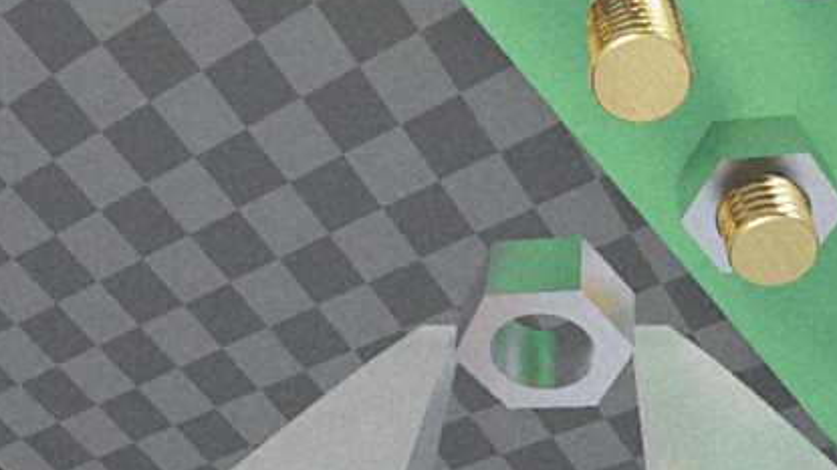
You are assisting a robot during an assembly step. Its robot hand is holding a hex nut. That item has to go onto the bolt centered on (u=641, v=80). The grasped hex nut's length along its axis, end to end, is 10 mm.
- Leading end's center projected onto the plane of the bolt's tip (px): (547, 272)

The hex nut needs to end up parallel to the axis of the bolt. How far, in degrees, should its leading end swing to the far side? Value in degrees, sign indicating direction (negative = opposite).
1

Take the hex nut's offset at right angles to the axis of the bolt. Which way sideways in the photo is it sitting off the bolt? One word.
left

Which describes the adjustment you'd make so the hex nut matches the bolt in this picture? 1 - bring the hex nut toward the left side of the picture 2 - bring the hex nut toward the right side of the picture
2

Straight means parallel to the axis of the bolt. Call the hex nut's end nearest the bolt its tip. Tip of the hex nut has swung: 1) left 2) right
2

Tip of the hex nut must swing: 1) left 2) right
1
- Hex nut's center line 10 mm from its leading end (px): (542, 351)

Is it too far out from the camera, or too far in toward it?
Too far out from the camera, 28.1 mm.
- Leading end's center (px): (547, 296)
